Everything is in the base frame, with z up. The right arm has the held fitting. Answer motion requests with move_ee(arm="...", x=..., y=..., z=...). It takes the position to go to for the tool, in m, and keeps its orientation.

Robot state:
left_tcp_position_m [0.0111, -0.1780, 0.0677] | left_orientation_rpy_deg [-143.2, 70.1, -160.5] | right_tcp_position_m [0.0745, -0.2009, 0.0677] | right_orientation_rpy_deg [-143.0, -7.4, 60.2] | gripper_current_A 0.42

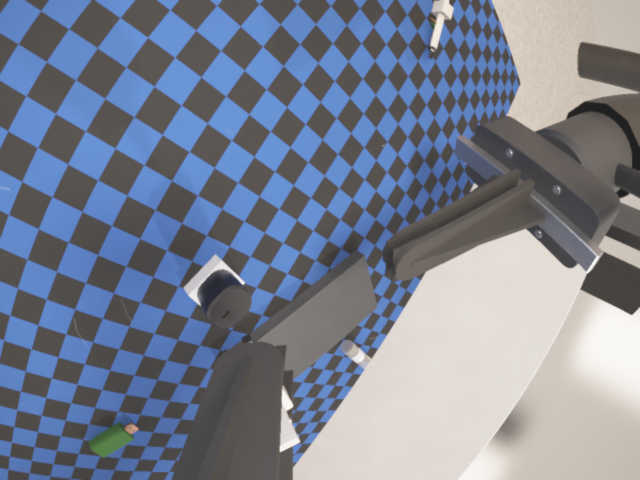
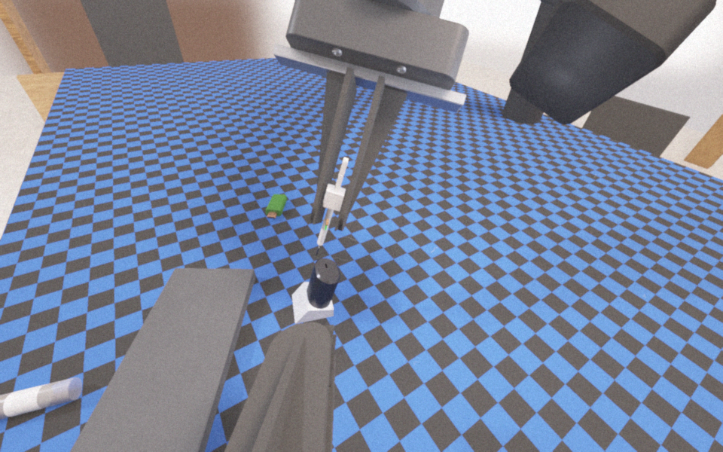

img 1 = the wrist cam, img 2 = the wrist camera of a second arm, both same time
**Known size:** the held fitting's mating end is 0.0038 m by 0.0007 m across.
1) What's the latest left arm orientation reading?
[-143.2, 70.1, -160.5]
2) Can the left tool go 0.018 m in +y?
move_ee(arm="left", x=0.0111, y=-0.1600, z=0.0677)
